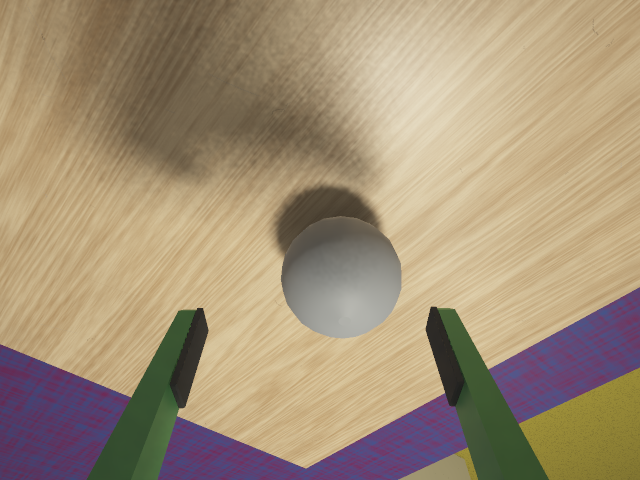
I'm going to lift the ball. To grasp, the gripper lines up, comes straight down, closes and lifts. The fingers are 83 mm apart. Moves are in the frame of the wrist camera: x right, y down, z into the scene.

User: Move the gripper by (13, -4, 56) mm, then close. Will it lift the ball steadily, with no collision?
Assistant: Yes

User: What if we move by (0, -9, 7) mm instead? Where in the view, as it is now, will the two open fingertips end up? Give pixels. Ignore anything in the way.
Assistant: (211, 292) and (422, 291)

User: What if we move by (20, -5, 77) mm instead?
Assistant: (281, 282) and (423, 281)

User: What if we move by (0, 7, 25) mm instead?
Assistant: (223, 322) and (411, 321)

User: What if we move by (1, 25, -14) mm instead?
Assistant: (196, 401) and (442, 400)

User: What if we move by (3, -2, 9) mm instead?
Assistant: (220, 308) and (427, 307)

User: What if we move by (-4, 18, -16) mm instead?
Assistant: (178, 384) and (429, 383)
